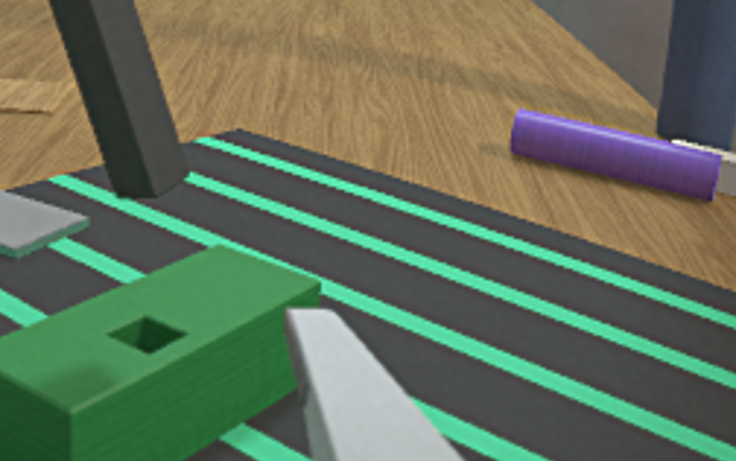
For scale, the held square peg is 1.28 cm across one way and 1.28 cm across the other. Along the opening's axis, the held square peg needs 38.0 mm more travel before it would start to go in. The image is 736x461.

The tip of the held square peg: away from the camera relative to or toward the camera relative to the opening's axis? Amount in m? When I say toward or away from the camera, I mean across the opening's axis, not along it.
Toward, 0.0006 m
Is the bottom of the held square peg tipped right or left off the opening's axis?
Right
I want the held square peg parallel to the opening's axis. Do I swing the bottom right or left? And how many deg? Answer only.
Left, 19.5°
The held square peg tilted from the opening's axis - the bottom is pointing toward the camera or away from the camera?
Toward
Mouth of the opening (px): (146, 333)
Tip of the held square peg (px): (154, 189)
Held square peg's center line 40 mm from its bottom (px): (99, 25)
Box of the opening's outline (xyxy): [104, 314, 188, 353]
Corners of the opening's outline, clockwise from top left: (104, 333), (144, 314), (188, 333), (148, 353)
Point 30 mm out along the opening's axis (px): (150, 220)
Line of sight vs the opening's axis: 62.3°
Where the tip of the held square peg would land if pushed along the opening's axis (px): (148, 334)
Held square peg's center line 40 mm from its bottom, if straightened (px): (159, 18)
